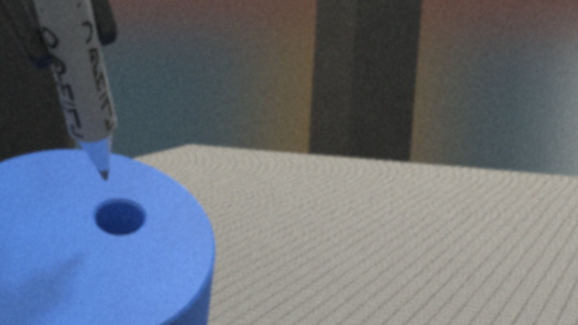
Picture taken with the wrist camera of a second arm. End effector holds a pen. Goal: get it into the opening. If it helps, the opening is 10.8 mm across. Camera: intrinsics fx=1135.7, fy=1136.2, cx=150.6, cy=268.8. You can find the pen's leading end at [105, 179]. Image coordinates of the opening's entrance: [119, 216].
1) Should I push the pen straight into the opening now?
Not yet. Swing the pen's back end 11° right and 3° away from the camera, pivoting on its leading end. Shift the pen 3.0 mm right and 2.9 mm away from the camera. Then slide it straight in.
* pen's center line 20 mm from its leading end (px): [87, 105]
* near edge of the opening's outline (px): [119, 233]
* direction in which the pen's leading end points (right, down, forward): [0.15, 0.65, 0.74]
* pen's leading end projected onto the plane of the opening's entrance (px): [105, 225]
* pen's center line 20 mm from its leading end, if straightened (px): [107, 100]
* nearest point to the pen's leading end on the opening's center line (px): [120, 170]
